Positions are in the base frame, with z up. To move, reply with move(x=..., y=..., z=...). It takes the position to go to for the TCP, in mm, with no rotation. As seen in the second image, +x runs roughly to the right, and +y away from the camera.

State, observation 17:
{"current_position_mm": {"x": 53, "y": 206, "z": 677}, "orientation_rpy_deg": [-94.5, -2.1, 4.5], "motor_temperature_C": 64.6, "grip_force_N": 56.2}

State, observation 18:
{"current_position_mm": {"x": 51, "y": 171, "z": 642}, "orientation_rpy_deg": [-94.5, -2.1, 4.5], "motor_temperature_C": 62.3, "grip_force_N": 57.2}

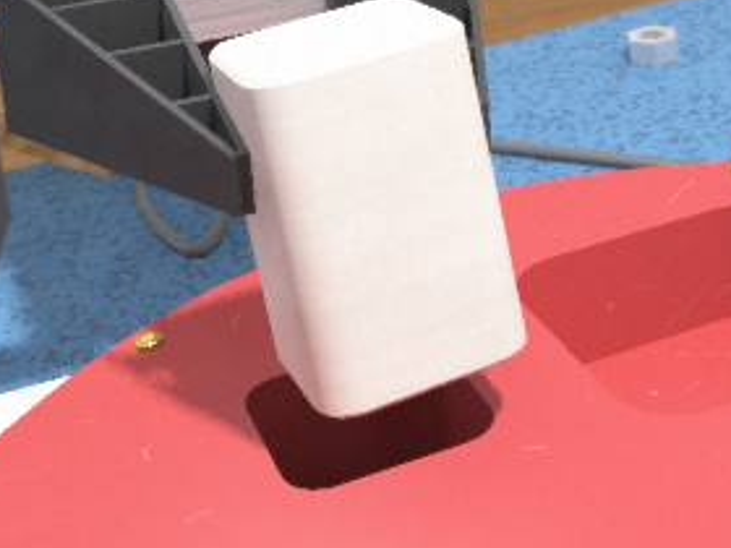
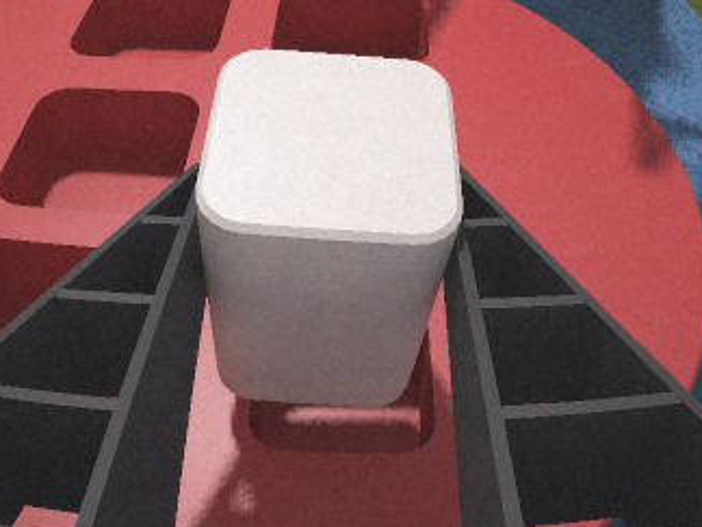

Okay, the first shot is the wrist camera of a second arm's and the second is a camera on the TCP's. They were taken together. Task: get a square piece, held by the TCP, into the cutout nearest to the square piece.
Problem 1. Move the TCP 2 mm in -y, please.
move(x=51, y=169, z=642)
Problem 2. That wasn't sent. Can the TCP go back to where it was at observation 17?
move(x=53, y=206, z=677)
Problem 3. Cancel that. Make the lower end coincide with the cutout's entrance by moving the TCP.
move(x=57, y=167, z=630)
